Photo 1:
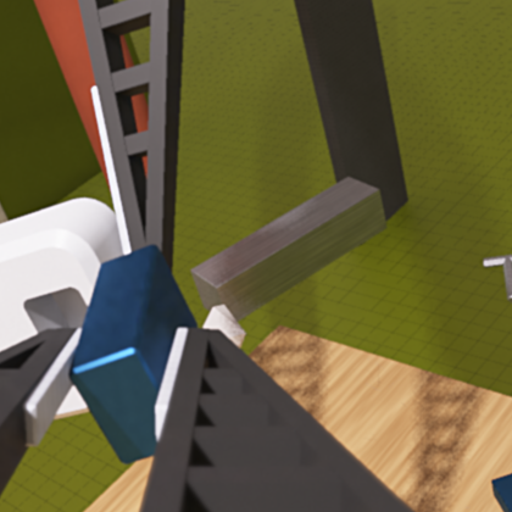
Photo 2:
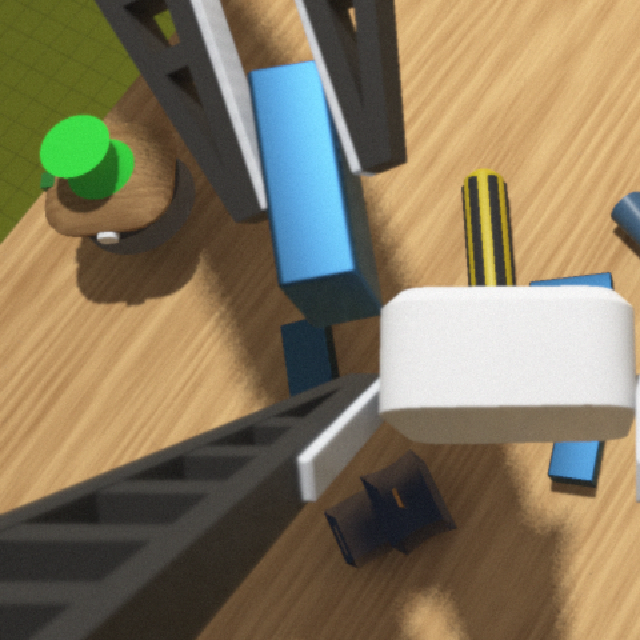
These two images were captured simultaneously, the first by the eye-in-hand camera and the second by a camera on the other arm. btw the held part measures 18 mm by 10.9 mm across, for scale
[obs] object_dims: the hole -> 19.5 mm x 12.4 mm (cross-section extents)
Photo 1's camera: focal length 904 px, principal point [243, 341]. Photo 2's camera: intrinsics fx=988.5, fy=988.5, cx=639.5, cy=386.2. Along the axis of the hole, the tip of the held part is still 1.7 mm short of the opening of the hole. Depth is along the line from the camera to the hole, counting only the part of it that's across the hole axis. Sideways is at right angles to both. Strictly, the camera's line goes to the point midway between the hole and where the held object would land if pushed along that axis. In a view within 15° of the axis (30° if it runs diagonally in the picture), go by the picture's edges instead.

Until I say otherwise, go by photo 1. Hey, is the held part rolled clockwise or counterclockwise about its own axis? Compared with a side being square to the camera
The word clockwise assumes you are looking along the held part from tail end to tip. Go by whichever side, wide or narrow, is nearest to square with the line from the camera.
Counterclockwise
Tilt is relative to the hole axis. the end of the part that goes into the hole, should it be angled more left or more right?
right
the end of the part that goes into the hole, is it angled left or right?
left
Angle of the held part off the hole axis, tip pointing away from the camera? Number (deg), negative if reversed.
7
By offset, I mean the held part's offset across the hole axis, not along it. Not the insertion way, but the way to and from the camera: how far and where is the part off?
18.4 mm too close to the camera
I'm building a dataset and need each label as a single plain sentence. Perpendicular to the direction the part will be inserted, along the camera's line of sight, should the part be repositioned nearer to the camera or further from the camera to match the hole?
It should be repositioned further from the camera.
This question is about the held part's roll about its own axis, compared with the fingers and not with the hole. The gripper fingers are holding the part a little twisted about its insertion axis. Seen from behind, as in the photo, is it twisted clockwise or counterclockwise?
Counterclockwise
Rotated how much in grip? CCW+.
+22°
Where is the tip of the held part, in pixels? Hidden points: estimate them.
[149, 296]
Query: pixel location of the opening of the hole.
[72, 337]
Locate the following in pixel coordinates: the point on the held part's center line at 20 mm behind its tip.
[138, 359]
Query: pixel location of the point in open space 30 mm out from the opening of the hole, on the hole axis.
[1, 437]
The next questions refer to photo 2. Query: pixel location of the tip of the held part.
[335, 302]
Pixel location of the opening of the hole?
[475, 321]
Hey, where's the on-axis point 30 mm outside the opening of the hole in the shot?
[476, 130]
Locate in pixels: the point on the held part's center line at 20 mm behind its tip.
[314, 176]
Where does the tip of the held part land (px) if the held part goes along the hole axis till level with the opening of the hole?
[334, 314]
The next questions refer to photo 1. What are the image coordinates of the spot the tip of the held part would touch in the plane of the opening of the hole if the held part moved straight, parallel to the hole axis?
[152, 291]
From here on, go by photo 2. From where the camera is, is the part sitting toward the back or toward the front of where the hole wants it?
front
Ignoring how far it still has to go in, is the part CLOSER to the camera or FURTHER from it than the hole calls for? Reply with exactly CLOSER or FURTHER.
CLOSER
